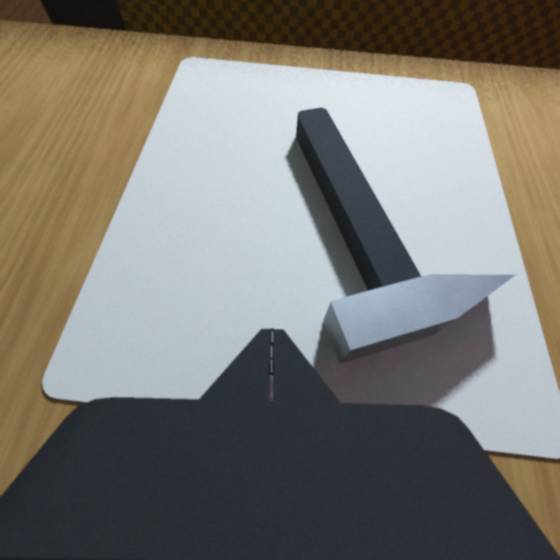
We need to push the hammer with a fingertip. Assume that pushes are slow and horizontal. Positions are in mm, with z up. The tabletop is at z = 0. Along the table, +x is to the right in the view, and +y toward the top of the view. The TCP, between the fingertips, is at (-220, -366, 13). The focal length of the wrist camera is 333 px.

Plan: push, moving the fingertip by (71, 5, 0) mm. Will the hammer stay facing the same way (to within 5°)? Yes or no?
No
